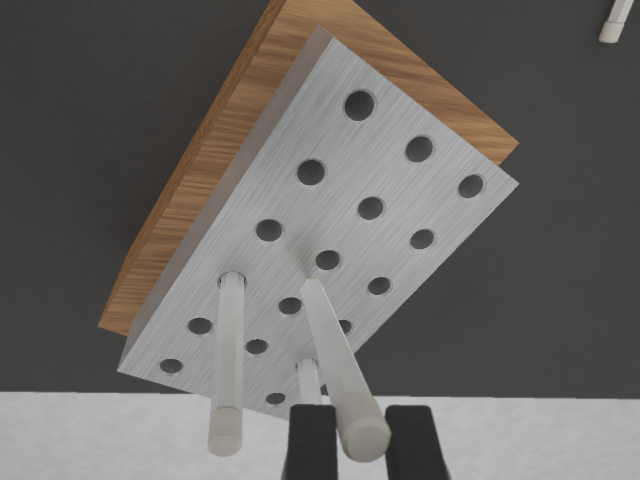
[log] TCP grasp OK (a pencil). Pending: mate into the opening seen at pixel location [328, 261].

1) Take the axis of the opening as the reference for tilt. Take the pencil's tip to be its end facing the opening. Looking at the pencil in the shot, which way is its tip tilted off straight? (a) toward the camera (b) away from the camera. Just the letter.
b
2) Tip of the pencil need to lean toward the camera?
Yes
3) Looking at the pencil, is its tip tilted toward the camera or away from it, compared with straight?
away
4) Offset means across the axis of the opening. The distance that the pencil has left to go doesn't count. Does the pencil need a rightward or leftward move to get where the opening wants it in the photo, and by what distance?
Rightward, 10 mm
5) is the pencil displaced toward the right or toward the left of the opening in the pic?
toward the left
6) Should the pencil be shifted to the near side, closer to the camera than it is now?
Yes
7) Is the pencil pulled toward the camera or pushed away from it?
pushed
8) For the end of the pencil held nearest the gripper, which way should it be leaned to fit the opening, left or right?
left
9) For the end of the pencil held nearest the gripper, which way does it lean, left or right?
right
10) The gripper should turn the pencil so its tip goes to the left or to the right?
So the tip goes to the right.
